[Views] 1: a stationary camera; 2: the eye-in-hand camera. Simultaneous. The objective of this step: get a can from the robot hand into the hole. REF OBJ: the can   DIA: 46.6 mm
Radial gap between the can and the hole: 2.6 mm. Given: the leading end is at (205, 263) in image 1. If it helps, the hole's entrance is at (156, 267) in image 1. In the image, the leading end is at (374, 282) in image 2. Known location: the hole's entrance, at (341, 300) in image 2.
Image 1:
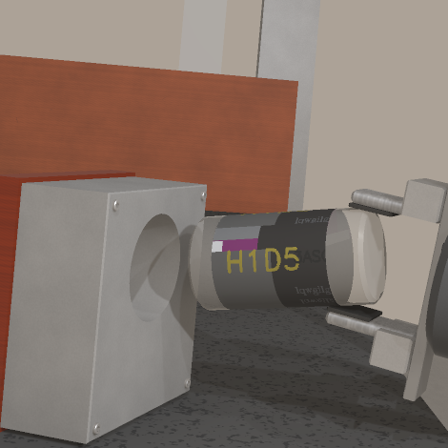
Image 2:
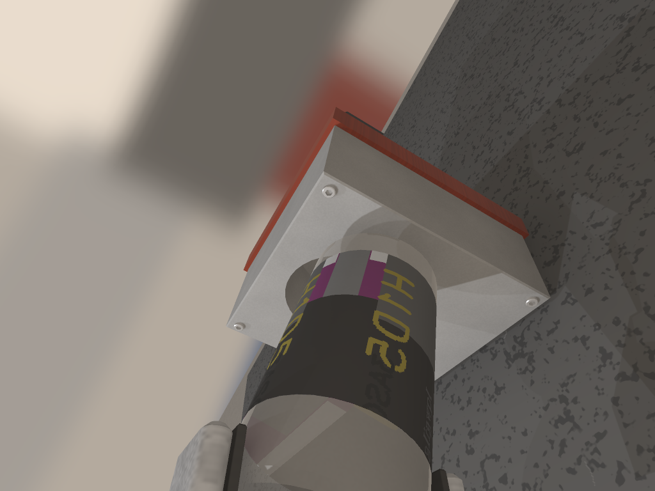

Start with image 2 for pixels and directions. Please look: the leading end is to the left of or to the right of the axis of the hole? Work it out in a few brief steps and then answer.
Leading end at (374, 282), hole at (341, 300)
Gap along the axis ≈ 13.4 mm
Pushed straight in, it lands at (374, 260)
Its miss has a component of 30.2 px to the right
Scale that way ≈ 2.33 px/mm
Offset = 30.2 / 2.33 = 13.0 mm
=> Right
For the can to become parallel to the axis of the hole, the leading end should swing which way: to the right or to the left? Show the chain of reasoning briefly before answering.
Leading end at (374, 282)
50 mm back along its center line: (348, 389)
If it were straight, that would be at (371, 402)
The difference has a component of 24.3 px to the left
At about 3.54 px/mm, that's 24.3 / 3.54 = 6.9 mm
Its back end leans asin(6.9 / 50) = 8° that way, so its leading end points to the right
=> Left
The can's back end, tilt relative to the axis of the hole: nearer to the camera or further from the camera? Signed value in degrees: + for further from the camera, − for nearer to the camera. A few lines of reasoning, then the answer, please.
Leading end at (374, 282)
50 mm back along its center line: (348, 389)
If it were straight, that would be at (371, 402)
The difference has a component of 8.7 px nearer to the camera
At about 1.96 px/mm, that's 8.7 / 1.96 = 4.4 mm
Its back end leans asin(4.4 / 50) = 5° that way, so its leading end points further from the camera
=> -5
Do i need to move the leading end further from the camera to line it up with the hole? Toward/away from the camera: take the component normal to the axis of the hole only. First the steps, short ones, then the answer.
Image 2: leading end at (374, 282), hole at (341, 300)
Image 1: leading end at (205, 263), hole at (156, 267)
Let g be the gap along the axis, d the offset away from image 2's camera, and s the offset to the right in image 2
s ≈ 12.9 mm
In image 2 it looks -8.0 mm out along the axis: 0.72 g + 0.7 d - 0.03 s = -8.0
In image 1 it looks 24.1 mm out along the axis: 0.9 g - 0.34 d + 0.28 s = 24.1
Solving: g = 13.4 mm, d = -24.7 mm
=> Yes
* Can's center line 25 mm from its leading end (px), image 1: (252, 260)
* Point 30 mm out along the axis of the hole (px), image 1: (213, 275)
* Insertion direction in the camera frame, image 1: [-0.95, -0.08, 0.29]
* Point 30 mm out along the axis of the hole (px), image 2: (335, 355)
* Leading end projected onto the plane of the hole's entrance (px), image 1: (181, 260)
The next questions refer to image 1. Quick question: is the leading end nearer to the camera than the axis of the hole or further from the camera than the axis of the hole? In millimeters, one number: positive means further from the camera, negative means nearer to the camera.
27.4
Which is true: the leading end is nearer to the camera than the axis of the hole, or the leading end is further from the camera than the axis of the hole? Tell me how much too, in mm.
27.4 mm further
